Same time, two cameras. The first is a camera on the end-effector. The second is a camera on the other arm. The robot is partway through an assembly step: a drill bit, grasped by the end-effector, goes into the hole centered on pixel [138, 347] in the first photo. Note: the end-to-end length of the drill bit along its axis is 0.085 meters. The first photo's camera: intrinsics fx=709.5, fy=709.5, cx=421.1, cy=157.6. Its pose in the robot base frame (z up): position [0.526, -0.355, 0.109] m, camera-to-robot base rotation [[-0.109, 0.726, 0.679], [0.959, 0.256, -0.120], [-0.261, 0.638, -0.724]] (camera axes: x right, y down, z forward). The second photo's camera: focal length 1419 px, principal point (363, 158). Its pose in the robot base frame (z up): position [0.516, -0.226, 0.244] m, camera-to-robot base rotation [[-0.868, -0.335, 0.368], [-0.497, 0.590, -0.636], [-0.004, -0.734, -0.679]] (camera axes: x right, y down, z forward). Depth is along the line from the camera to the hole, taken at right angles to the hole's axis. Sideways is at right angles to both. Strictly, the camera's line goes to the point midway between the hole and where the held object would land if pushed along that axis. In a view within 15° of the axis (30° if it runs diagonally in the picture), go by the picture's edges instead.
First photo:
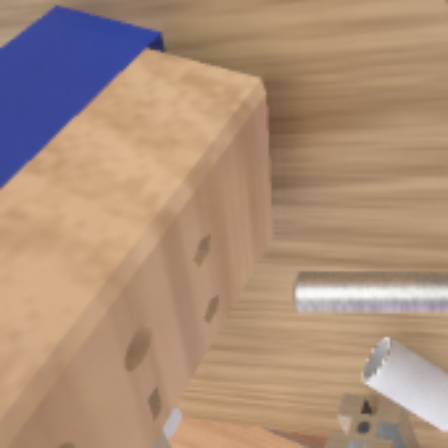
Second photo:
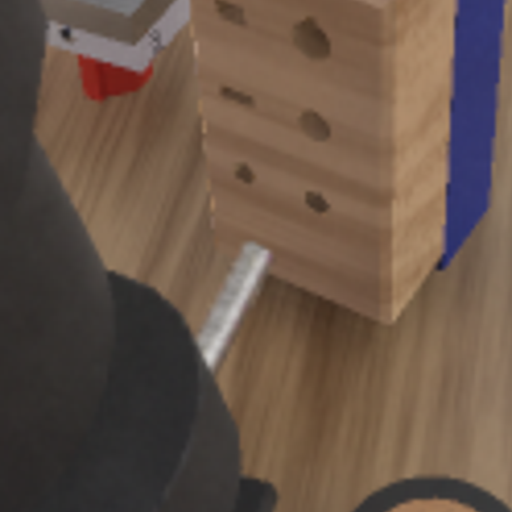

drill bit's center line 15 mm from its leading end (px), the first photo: (379, 292)
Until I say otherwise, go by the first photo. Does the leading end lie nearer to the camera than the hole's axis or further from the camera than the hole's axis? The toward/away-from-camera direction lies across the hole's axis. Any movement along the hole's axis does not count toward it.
further
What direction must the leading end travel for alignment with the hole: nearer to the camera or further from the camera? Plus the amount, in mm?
12 mm nearer
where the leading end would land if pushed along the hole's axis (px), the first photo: (200, 264)
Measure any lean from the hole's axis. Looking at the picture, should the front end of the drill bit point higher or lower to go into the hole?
higher
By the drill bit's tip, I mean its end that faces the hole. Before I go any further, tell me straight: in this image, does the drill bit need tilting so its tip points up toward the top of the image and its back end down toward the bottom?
Yes
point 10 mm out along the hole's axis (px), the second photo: (287, 156)
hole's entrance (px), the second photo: (314, 126)
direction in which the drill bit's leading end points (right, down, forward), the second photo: [0.39, -0.80, 0.46]
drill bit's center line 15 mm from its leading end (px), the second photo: (226, 314)
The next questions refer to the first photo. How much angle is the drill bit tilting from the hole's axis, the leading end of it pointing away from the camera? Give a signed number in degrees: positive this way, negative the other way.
-3
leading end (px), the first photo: (295, 292)
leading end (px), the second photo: (259, 250)
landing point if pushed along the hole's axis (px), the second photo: (308, 193)
